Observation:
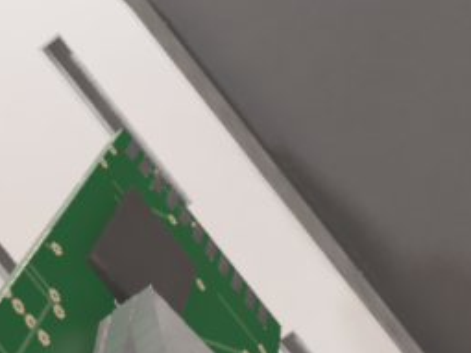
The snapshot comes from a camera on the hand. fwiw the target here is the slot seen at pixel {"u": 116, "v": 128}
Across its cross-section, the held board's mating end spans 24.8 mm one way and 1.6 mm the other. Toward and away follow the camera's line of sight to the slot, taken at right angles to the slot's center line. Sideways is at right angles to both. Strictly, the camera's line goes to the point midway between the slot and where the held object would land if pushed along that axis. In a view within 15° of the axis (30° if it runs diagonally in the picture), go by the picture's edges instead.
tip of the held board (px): (197, 231)
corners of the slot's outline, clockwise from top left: (40, 50), (58, 36), (191, 205), (173, 218)
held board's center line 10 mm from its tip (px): (180, 277)
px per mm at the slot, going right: 8.2
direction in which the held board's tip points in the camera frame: [0.11, -0.15, 0.98]
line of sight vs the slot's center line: 22°

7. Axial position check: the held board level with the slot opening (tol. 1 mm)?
no
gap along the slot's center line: 24 mm
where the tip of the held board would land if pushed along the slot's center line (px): (225, 150)
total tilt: 0°
